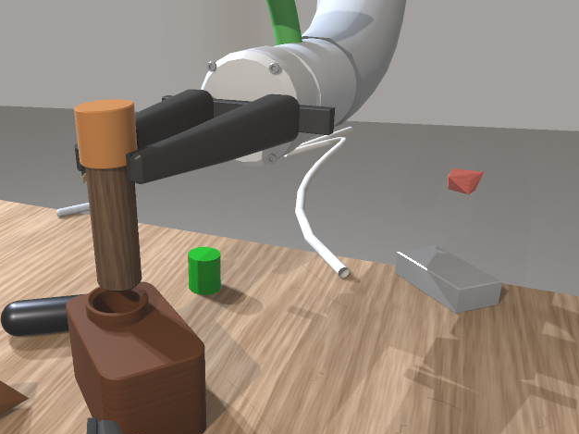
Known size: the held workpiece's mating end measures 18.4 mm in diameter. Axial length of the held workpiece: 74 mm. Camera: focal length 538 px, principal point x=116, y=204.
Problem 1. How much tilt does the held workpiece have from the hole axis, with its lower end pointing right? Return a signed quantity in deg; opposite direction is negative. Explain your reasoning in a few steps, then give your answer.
Lower end at x=119, y=282
50 mm back along its center line: x=109, y=167
If it were straight, that would be at x=110, y=166
The difference has a component of 0.6 px left
At about 2.64 px/mm, that's 0.6 / 2.64 = 0.2 mm
Its top leans asin(0.2 / 50) = 0° that way
Answer: 0
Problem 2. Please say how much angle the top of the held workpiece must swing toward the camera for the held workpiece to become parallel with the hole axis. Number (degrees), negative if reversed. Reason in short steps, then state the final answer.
If it were straight, the held workpiece would be seen about 61° from end-on
It's seen about 61° from end-on
Its top leans 61 - 61 = 0°
Answer: 0
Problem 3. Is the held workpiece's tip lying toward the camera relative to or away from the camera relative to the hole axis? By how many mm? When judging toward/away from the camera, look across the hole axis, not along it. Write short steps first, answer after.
Lower end at x=119, y=282, hole at x=116, y=297
Gap along the axis ≈ 5.5 mm
Pushed straight in, it lands at x=120, y=294
Its miss has a component of 2.9 px away from the camera
Scale that way ≈ 1.24 px/mm
Offset = 2.9 / 1.24 = 2.3 mm
Answer: 2.3 mm away
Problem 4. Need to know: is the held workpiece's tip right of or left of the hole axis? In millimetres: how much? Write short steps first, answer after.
Lower end at x=119, y=282, hole at x=116, y=297
Gap along the axis ≈ 5.5 mm
Pushed straight in, it lands at x=120, y=294
Its miss has a component of 4.6 px right
Scale that way ≈ 2.41 px/mm
Offset = 4.6 / 2.41 = 1.9 mm
Answer: 1.9 mm right
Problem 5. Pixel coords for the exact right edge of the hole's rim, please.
x=140, y=295
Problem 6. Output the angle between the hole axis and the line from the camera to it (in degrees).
59
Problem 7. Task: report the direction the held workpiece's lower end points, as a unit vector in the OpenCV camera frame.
[0.08, 0.93, 0.36]
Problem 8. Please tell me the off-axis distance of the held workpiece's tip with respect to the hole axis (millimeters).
3.0
